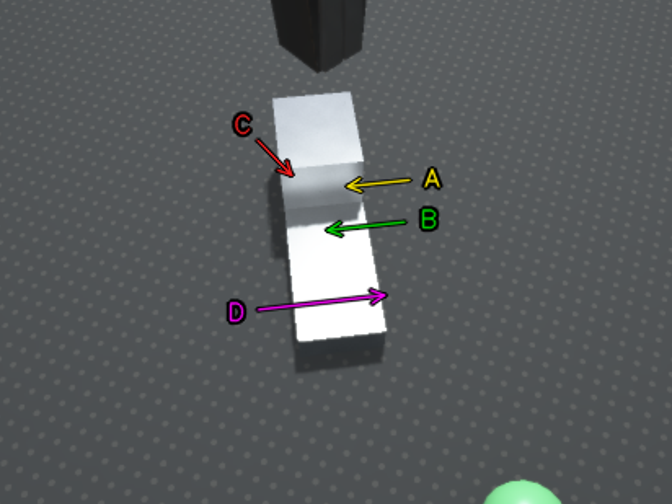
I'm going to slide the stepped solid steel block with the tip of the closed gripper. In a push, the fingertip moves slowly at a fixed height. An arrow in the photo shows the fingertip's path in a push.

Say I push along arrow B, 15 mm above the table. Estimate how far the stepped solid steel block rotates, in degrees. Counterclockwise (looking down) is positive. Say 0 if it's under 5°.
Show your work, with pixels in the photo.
The push goes from [404, 222] to [327, 230].
In the photo, it goes mostly left.
The center of mass is at [323, 200]. Projected to the push's height, it's at [323, 205].
The push's line passes below the center of mass.
Pushing left, below the center of mass, turns it clockwise.
Answer: -27
